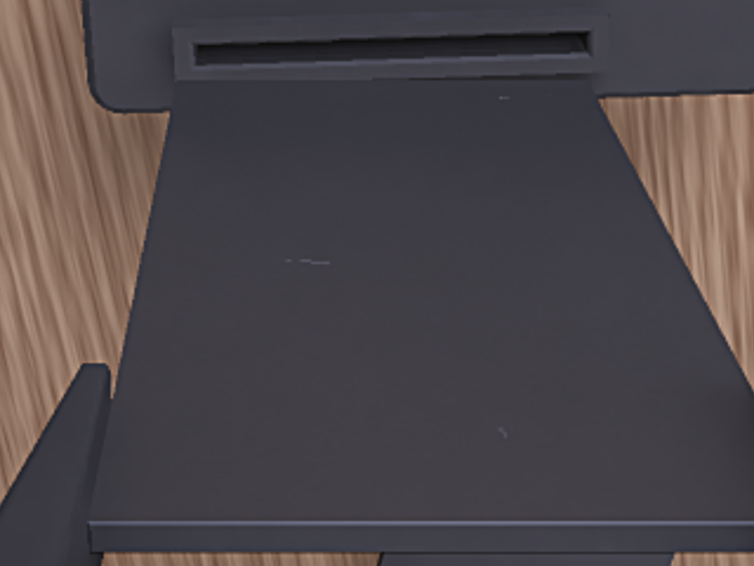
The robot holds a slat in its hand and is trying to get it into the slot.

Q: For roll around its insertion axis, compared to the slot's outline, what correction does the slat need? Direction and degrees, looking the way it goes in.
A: Counterclockwise 2°
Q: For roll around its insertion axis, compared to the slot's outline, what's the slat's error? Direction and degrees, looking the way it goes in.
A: Clockwise 2°
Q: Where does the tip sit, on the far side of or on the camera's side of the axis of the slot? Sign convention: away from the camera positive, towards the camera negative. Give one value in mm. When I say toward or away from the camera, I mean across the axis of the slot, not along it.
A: 2.2
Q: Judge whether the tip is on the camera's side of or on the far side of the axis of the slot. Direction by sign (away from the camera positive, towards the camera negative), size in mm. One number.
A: 2.2
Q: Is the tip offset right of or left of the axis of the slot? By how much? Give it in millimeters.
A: Left, 2.5 mm
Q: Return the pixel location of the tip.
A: (381, 89)
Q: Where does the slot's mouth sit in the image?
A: (390, 50)
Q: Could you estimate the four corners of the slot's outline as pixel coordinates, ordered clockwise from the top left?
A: (192, 46), (589, 33), (588, 54), (194, 67)
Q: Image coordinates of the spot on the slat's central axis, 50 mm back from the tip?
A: (409, 256)
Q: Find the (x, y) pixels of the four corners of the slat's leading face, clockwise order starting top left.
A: (176, 80), (587, 80), (586, 99), (177, 99)
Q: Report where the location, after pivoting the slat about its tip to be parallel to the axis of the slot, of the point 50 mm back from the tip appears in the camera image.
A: (409, 256)
